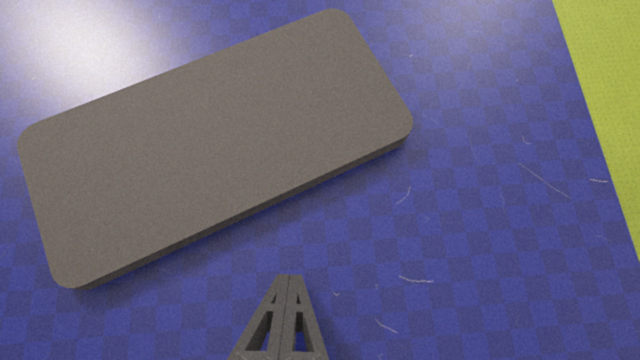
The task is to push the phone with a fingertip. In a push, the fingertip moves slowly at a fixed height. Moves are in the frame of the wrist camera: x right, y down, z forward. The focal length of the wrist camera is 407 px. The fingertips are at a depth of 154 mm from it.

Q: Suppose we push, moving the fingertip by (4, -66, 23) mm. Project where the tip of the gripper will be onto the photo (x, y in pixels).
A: (303, 113)

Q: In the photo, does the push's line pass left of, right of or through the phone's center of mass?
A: Right of it

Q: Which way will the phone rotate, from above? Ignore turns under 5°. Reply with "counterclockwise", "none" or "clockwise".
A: counterclockwise
